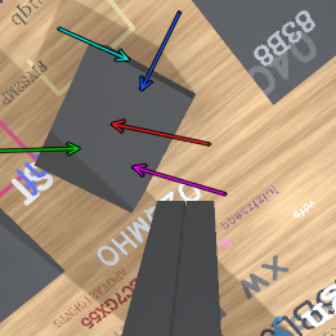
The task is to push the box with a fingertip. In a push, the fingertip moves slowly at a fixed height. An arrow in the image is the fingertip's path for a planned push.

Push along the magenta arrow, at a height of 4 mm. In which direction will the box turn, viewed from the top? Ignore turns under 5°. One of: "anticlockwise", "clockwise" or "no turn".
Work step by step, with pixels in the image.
The push goes from (225, 194) to (134, 167).
In the image, it goes mostly left.
The center of mass is at (119, 127). Projected to the push's height, it's at (124, 124).
The push's line passes below the center of mass.
Pushing left, below the center of mass, turns it clockwise.
Answer: clockwise
